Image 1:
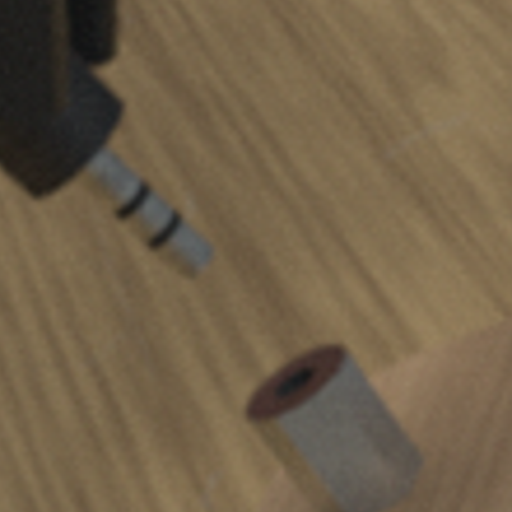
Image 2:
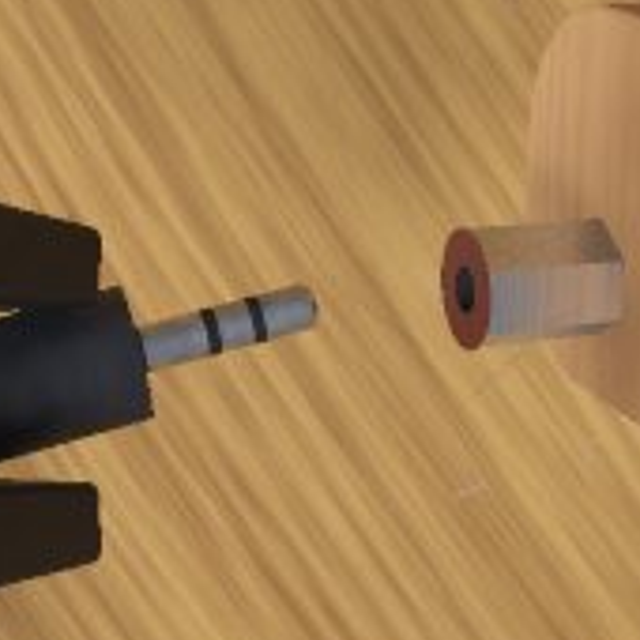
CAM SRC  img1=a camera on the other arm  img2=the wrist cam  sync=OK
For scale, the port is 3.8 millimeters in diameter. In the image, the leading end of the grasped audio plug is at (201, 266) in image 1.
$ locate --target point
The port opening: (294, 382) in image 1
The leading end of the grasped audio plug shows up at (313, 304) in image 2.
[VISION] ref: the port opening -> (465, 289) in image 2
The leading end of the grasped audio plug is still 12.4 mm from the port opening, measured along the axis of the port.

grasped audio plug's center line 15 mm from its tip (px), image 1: (67, 140)
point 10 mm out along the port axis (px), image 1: (224, 286)
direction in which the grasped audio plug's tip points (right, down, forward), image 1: [0.71, 0.61, 0.34]
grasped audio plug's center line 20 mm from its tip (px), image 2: (58, 373)
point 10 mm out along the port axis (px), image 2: (345, 301)
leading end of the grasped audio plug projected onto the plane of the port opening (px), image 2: (462, 289)
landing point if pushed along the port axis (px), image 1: (289, 386)
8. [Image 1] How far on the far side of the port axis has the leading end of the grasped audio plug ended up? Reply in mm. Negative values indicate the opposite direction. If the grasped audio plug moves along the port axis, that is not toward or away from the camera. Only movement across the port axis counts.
0
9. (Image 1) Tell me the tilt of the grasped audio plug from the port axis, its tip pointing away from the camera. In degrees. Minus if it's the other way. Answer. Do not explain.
6
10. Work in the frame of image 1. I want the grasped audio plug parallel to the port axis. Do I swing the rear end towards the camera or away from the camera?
away
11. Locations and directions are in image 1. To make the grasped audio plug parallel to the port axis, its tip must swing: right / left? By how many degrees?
left, 10°
